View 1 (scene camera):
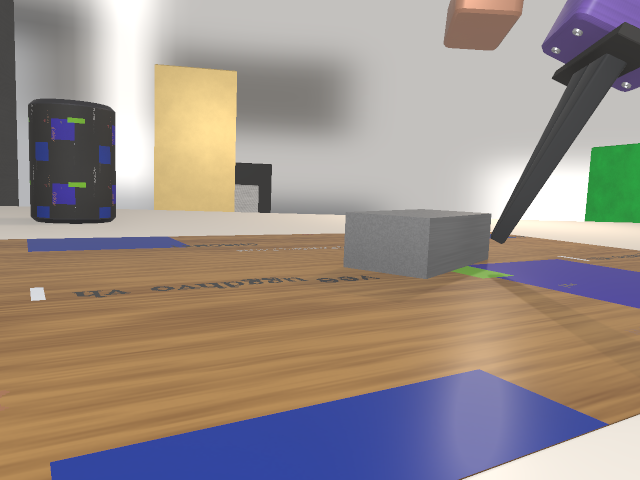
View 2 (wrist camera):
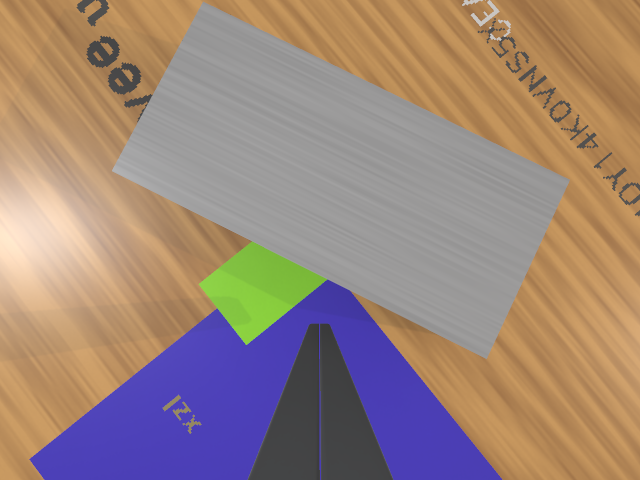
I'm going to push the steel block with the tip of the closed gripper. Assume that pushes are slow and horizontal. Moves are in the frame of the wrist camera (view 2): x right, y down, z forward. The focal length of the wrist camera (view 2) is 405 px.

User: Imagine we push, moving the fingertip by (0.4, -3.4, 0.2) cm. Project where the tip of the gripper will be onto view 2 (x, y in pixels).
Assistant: (332, 208)

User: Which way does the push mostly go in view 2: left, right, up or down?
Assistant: up

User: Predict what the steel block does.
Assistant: It slides along with almost no turn.

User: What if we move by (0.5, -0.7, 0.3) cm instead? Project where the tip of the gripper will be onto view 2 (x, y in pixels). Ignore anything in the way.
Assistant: (338, 303)

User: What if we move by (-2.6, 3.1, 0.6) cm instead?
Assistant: (227, 434)
